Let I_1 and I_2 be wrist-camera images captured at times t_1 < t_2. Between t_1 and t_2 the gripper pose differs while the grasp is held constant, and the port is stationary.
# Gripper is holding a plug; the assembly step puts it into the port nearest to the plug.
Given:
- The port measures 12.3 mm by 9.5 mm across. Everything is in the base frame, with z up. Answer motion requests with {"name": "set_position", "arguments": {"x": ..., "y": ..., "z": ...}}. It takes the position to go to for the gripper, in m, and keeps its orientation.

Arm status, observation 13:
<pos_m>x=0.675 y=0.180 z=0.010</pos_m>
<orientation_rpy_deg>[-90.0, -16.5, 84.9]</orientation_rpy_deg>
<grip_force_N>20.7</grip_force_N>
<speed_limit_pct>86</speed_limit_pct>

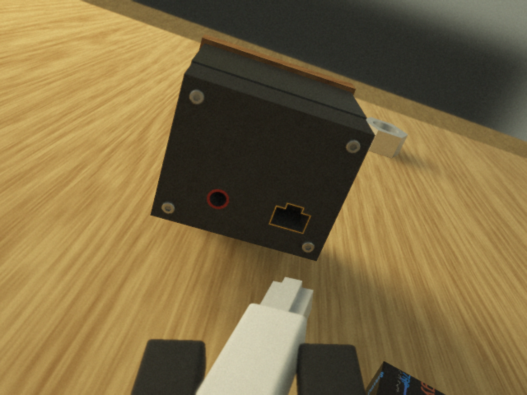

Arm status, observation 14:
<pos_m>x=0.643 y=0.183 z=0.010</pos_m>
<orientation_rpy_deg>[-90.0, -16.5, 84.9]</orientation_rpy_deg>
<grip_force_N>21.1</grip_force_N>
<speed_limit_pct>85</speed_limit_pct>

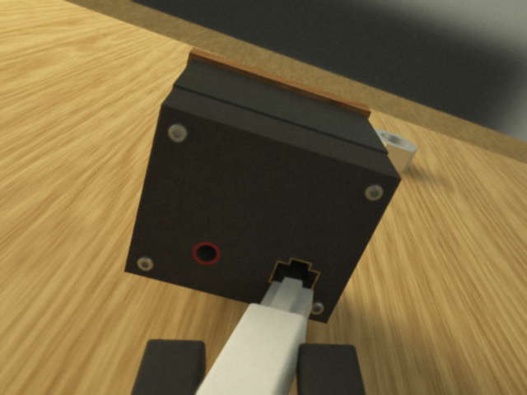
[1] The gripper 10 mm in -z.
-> {"name": "set_position", "arguments": {"x": 0.643, "y": 0.183, "z": 0.000}}

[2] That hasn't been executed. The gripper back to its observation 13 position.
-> {"name": "set_position", "arguments": {"x": 0.675, "y": 0.180, "z": 0.010}}
